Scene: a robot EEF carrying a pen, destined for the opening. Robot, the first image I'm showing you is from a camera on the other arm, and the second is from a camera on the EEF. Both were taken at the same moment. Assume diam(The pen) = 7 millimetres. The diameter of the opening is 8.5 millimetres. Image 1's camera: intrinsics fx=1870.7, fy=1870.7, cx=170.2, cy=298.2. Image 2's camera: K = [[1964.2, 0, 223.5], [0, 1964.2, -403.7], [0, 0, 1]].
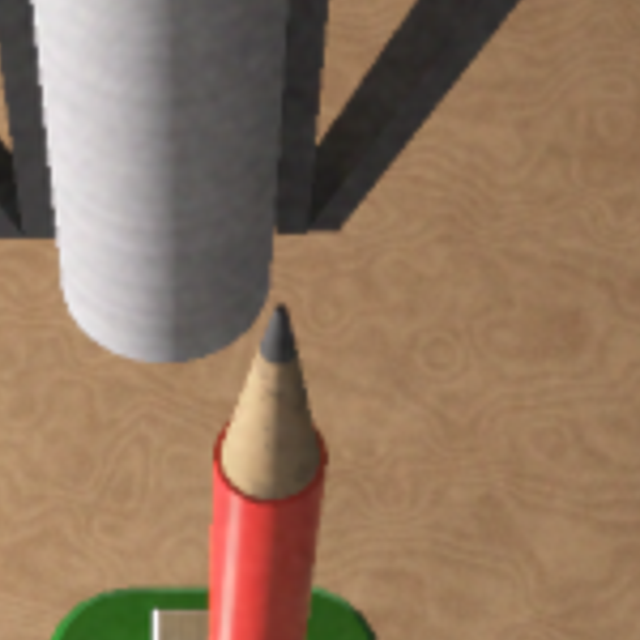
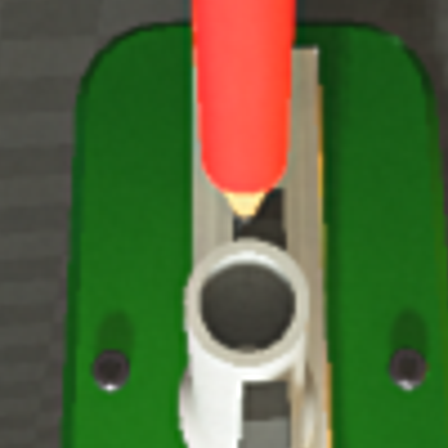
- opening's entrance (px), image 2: x=247, y=302
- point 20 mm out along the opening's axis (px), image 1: x=170, y=455
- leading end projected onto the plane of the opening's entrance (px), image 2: x=245, y=232
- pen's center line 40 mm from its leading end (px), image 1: x=259, y=610
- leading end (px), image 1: x=281, y=309
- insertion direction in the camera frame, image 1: [-0.01, -0.55, -0.84]
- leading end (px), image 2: x=245, y=219
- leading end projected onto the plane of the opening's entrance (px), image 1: x=283, y=273
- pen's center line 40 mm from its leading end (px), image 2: x=243, y=35
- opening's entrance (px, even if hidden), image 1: x=166, y=274
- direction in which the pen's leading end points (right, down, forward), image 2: [0.01, 0.59, 0.81]
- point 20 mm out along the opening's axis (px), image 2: x=246, y=228

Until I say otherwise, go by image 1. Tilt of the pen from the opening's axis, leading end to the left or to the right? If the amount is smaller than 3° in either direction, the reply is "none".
none

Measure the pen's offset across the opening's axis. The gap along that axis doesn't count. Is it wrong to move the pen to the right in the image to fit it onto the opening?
Yes

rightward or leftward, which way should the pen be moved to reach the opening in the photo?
leftward

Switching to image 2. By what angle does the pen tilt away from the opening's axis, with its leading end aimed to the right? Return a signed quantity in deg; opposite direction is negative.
0.0
